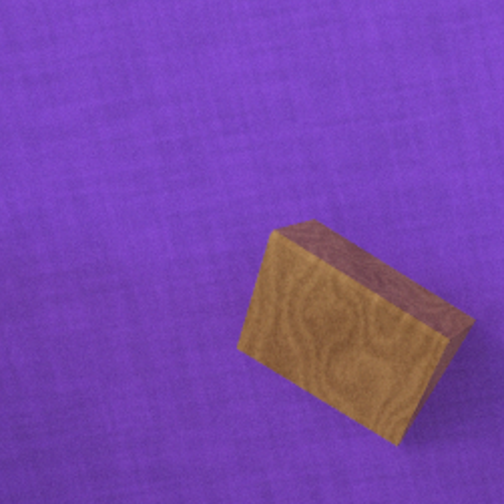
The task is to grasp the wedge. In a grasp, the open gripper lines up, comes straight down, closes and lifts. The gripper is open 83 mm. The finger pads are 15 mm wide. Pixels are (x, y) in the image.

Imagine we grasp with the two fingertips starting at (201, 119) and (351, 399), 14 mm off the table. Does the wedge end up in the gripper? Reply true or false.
false
